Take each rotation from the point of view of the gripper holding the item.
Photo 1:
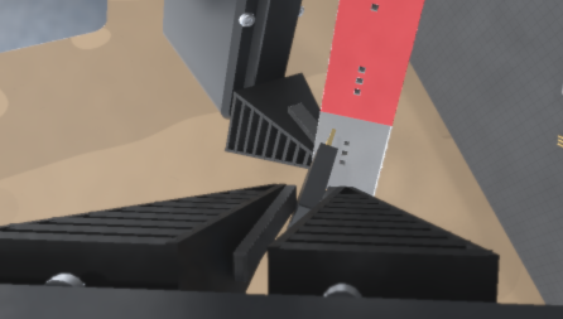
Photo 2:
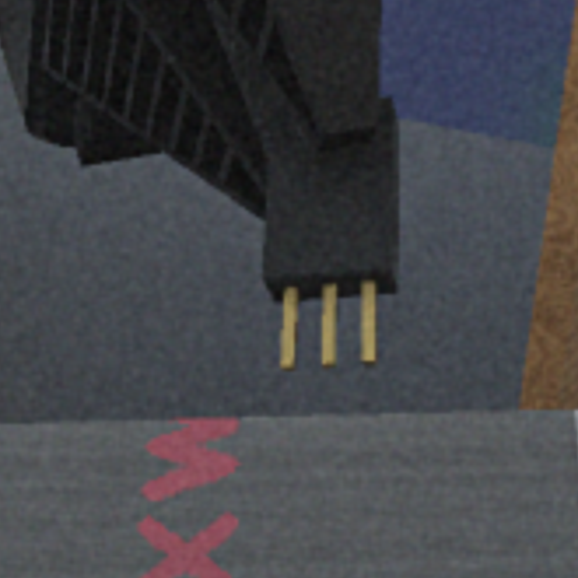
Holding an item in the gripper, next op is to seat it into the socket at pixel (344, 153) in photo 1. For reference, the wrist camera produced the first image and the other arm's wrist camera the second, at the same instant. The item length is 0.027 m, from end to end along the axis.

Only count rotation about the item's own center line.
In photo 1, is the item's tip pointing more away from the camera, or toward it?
Away
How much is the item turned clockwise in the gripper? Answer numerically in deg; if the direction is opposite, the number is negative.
23
